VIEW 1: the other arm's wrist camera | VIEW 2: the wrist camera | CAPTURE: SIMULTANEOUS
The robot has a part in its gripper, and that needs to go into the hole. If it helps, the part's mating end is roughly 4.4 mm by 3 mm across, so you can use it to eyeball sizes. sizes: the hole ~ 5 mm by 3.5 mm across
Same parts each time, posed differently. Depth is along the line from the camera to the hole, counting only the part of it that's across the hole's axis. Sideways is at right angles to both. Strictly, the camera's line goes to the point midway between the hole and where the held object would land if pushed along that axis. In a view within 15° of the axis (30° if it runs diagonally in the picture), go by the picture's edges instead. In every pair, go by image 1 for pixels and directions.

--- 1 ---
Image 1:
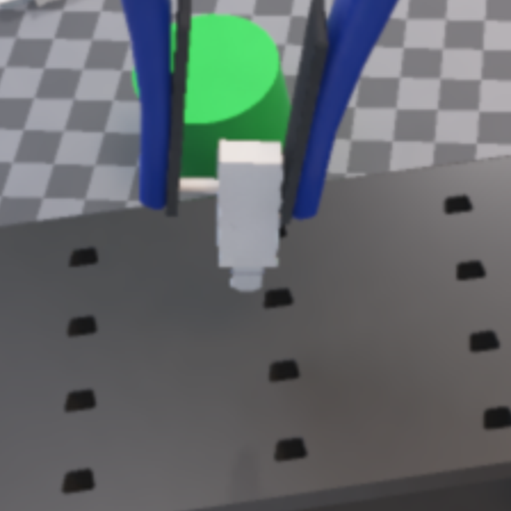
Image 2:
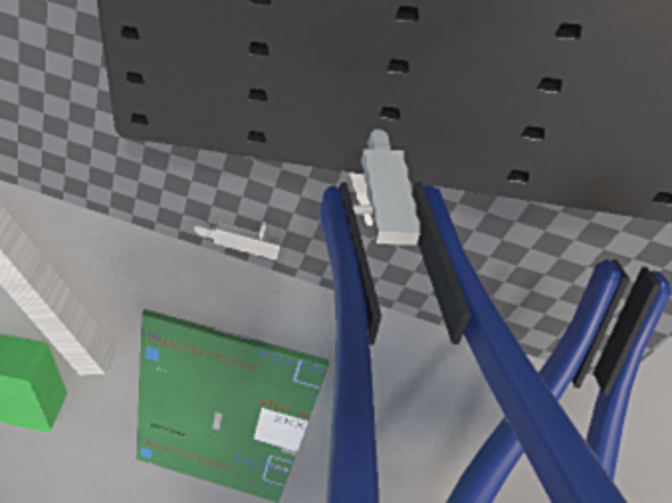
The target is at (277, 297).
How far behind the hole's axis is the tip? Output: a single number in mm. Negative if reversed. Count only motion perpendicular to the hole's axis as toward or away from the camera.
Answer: -6.6
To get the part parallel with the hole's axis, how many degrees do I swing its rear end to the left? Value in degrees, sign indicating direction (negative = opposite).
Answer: 12
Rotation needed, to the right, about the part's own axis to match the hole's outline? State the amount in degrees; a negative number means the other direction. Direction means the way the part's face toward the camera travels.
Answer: 2
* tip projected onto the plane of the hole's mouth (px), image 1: (265, 337)

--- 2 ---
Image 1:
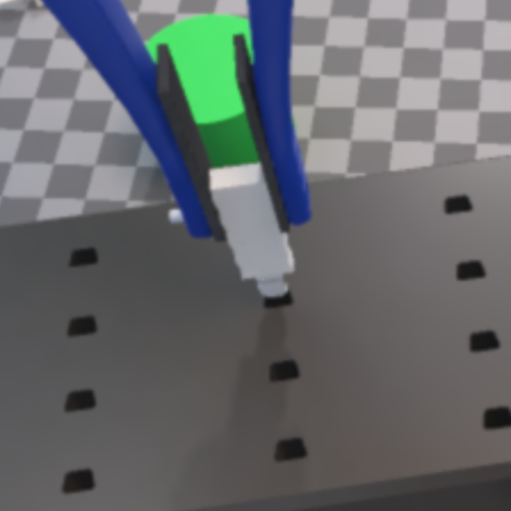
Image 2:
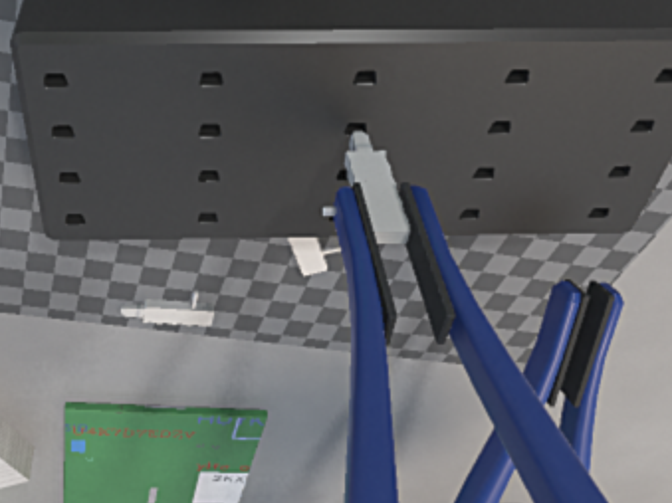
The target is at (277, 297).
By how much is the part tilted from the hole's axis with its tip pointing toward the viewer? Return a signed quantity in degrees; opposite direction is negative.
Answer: 0
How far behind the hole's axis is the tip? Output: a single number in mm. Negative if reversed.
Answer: 0.0
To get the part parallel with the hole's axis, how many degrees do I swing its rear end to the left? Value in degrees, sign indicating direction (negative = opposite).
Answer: 0
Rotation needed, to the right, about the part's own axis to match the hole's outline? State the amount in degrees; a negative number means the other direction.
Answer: 0
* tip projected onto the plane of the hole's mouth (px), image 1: (277, 297)

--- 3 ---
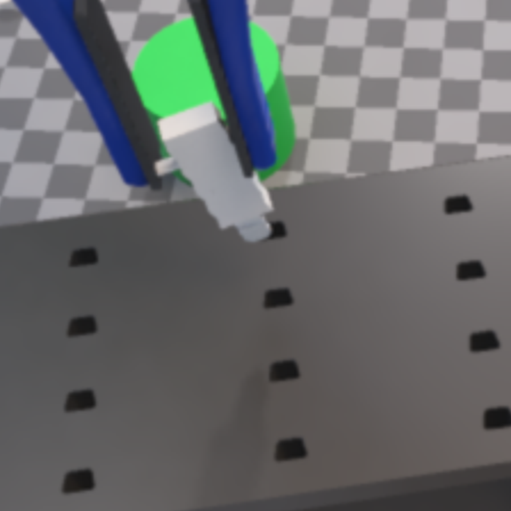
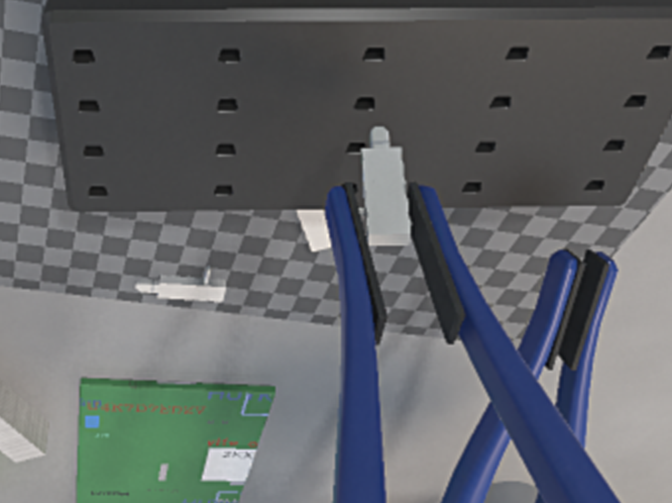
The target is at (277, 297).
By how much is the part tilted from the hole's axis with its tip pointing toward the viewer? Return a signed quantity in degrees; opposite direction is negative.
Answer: -3
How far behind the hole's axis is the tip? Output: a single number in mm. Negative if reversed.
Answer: 3.3
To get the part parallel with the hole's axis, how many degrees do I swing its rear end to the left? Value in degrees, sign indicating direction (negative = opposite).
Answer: -8
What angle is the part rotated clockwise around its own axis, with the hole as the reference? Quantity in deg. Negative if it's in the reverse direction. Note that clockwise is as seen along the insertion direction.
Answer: -9
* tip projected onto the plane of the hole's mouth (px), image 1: (275, 281)

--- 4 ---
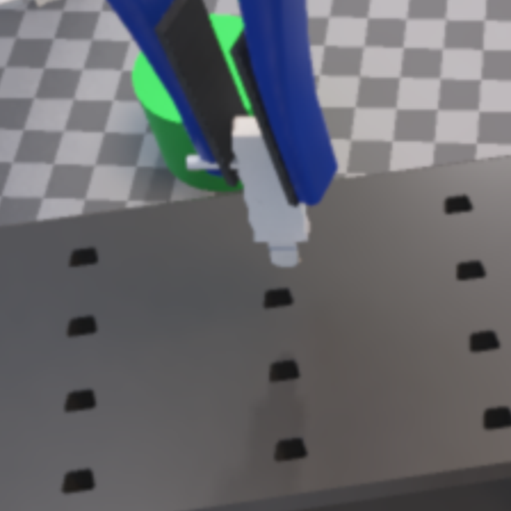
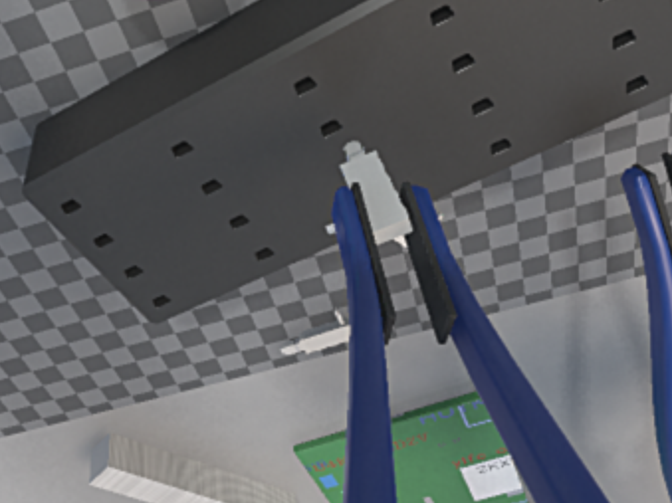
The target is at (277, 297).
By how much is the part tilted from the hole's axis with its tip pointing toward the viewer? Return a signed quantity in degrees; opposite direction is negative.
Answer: 2
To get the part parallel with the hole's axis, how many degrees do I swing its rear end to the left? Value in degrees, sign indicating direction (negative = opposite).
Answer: 4
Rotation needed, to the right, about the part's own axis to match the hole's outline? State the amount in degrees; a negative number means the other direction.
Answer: 7
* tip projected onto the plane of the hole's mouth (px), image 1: (296, 293)

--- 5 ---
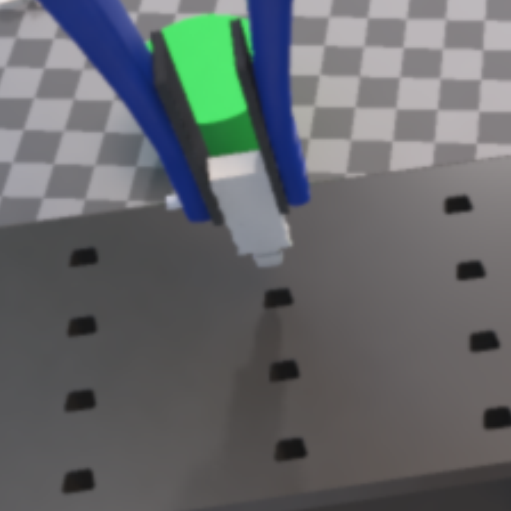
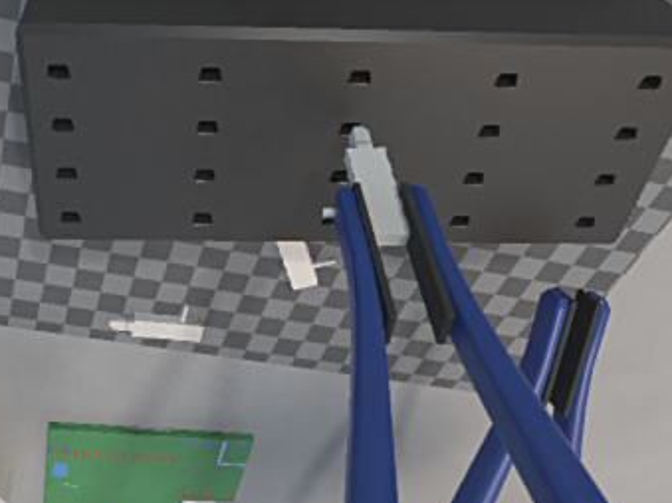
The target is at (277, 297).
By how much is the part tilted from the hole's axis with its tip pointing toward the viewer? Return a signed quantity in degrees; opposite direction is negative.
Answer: -8
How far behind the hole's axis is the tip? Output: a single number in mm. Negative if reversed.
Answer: 3.7
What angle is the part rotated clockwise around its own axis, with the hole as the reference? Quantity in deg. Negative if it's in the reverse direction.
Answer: -2
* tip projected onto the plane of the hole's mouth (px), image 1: (276, 278)

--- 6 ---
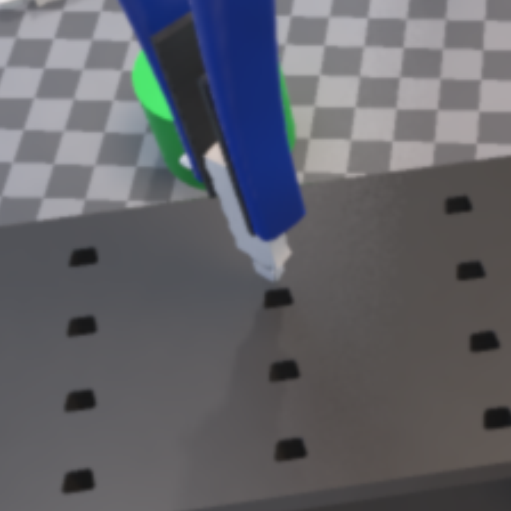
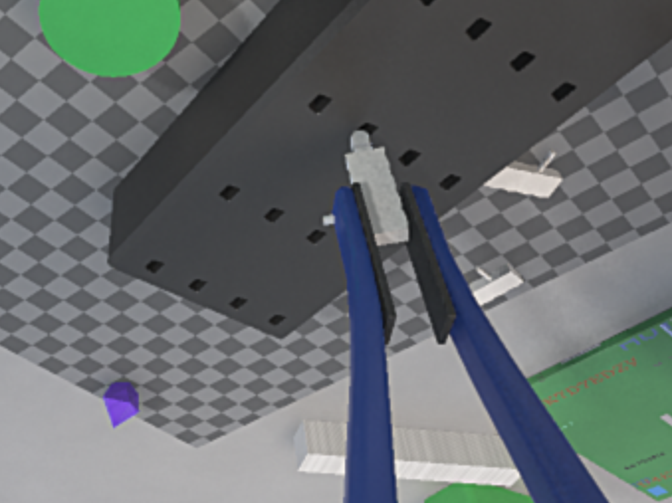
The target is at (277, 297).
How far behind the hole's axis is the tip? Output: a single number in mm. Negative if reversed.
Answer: 2.6
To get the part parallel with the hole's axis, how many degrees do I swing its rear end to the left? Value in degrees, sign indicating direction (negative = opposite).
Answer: -1
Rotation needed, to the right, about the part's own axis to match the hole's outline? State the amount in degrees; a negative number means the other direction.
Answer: 41
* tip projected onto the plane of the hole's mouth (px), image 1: (275, 284)
